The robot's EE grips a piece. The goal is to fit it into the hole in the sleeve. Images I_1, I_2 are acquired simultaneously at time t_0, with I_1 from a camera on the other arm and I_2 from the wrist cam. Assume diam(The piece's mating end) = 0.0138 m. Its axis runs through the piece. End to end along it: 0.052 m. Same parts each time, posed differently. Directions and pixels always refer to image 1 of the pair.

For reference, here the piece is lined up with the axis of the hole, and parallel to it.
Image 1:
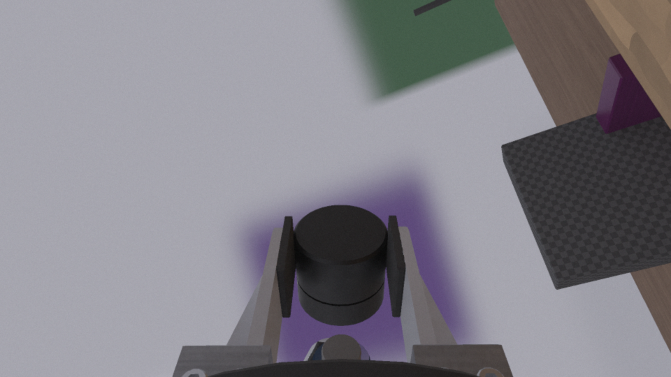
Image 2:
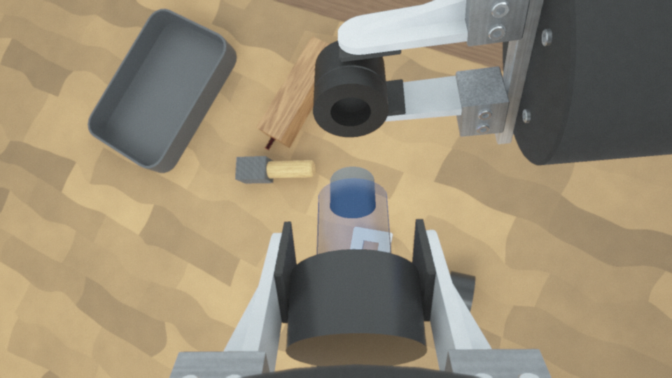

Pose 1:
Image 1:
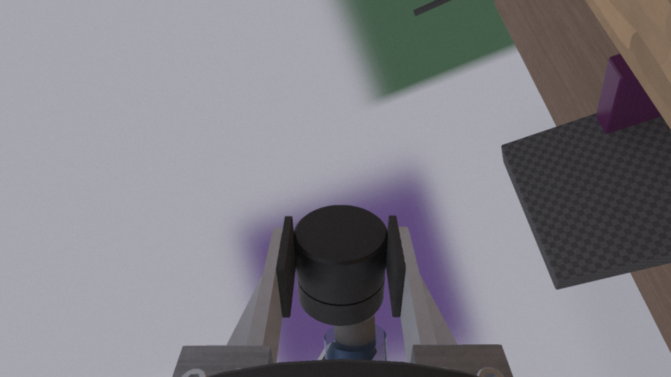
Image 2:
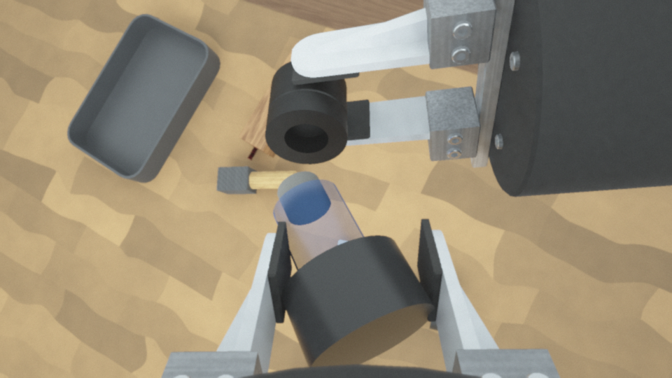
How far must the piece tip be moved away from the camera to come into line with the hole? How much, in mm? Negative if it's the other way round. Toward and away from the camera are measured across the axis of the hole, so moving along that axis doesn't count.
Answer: -3.3

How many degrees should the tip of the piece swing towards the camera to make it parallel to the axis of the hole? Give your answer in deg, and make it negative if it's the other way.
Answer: 24

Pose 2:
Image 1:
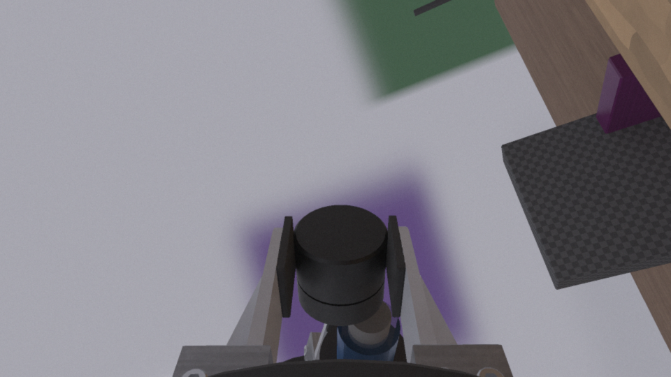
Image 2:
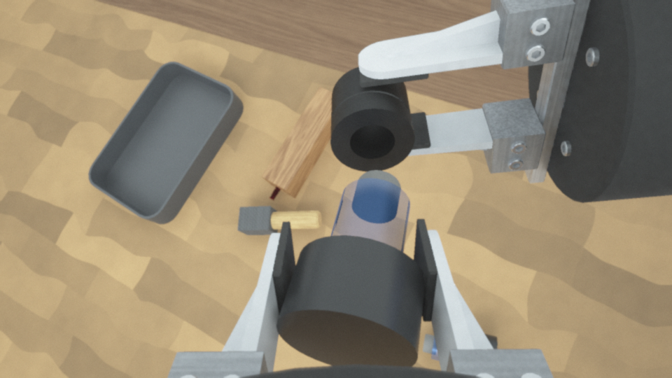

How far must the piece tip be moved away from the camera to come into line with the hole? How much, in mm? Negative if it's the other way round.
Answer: 0.2

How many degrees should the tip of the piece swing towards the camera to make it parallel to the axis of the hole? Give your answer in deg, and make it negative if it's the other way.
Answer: -12

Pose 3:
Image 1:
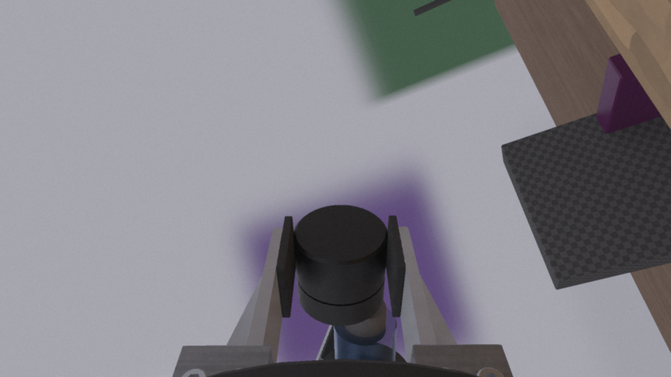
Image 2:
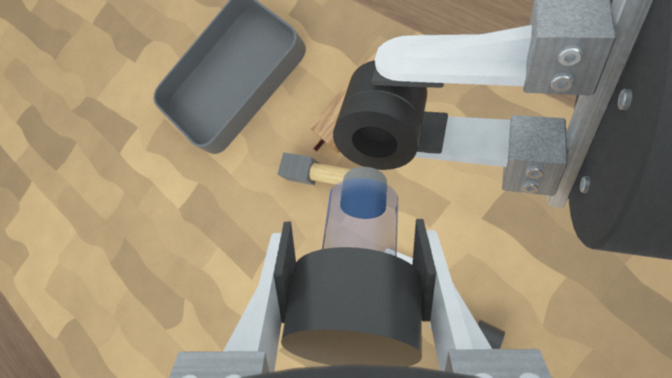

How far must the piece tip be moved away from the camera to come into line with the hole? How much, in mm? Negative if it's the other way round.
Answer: -2.4

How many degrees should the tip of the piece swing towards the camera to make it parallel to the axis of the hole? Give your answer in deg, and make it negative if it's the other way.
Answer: 8

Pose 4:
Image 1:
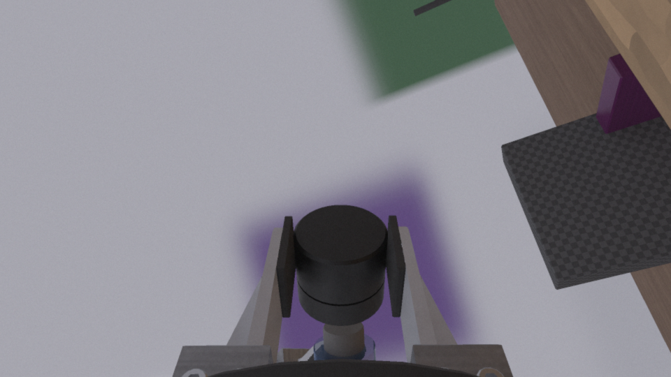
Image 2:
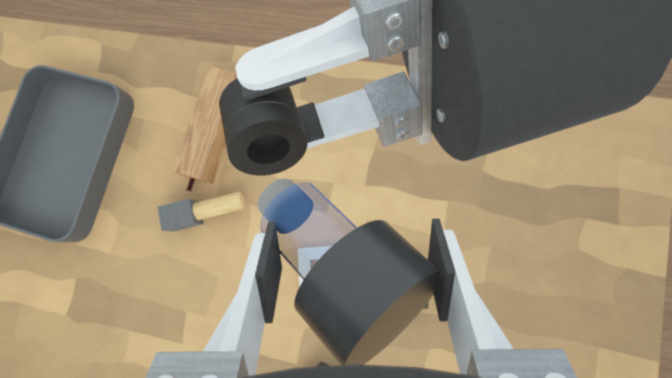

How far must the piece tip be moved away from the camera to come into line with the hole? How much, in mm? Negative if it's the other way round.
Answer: -1.5

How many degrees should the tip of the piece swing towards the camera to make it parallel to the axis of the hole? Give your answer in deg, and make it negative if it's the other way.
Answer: 24

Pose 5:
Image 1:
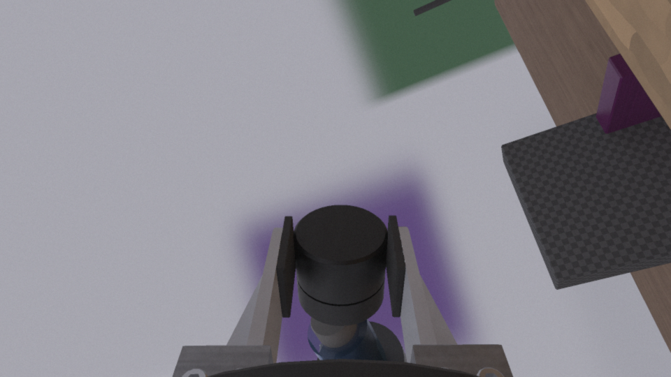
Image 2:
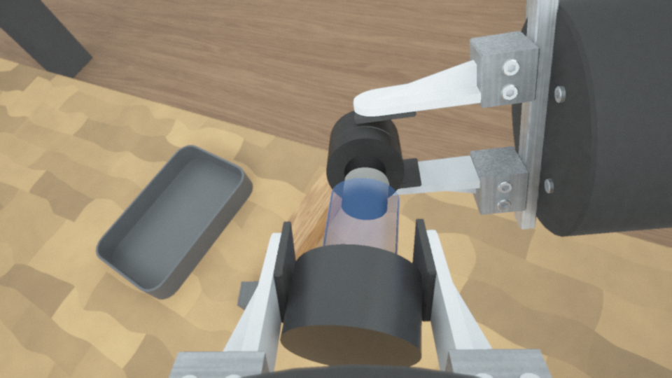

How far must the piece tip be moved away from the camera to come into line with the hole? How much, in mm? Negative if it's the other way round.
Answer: 0.8

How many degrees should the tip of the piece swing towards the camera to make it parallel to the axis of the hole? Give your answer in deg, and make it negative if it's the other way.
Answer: -8
